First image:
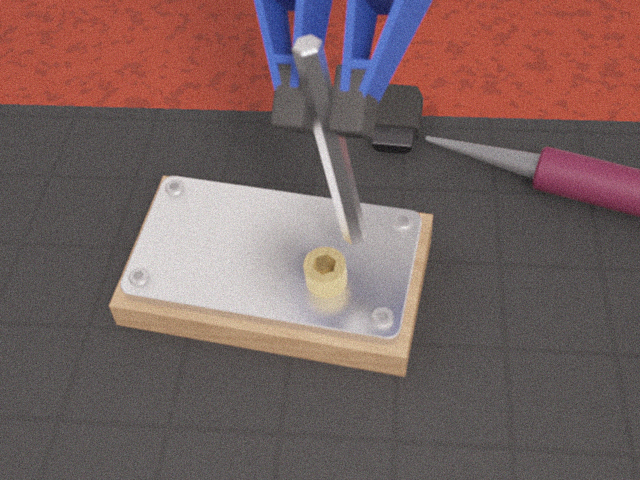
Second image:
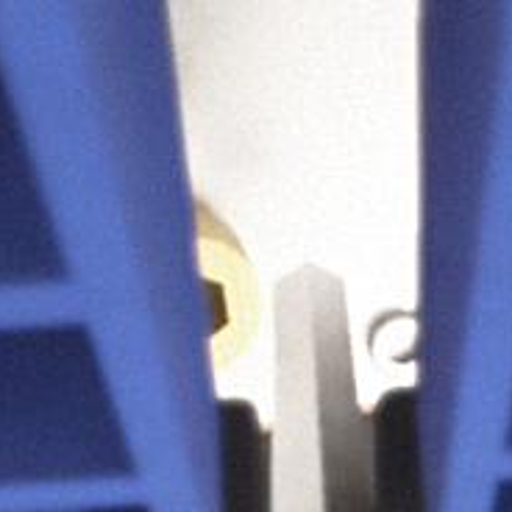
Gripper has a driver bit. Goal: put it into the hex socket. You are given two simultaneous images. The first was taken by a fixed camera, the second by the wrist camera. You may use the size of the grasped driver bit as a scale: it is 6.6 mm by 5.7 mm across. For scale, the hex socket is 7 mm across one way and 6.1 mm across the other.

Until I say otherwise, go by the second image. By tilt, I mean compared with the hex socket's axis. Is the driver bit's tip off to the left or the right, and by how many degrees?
The right, 7°
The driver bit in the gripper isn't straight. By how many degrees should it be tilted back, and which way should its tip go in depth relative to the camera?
3°, tip toward the camera
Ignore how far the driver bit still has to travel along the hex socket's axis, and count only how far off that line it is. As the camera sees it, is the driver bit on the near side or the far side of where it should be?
the near side
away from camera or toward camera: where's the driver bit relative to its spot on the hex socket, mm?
toward camera, 2 mm
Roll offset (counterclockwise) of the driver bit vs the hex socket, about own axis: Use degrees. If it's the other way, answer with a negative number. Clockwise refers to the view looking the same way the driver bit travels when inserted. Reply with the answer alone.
-4
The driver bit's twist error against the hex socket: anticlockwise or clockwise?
The twist error is clockwise.
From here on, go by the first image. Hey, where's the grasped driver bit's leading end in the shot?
(355, 236)
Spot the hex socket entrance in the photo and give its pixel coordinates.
(324, 264)
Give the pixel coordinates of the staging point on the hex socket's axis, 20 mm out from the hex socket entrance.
(320, 224)
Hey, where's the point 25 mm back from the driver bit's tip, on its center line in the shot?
(340, 176)
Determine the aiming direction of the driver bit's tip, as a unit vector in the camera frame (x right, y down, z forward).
[0.19, 0.59, 0.78]
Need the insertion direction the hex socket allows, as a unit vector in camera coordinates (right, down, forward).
[0.07, 0.55, 0.83]
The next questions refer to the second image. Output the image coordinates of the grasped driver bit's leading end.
(310, 299)
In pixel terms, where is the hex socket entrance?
(192, 310)
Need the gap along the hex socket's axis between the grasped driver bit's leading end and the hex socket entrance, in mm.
12 mm
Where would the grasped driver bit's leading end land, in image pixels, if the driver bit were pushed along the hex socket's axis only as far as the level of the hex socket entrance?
(288, 252)
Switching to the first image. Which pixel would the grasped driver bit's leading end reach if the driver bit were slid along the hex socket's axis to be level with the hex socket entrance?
(356, 259)
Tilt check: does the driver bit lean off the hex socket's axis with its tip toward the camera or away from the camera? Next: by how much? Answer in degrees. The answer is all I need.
Toward, 4°
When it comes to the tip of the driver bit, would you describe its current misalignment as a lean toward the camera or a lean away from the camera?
Toward
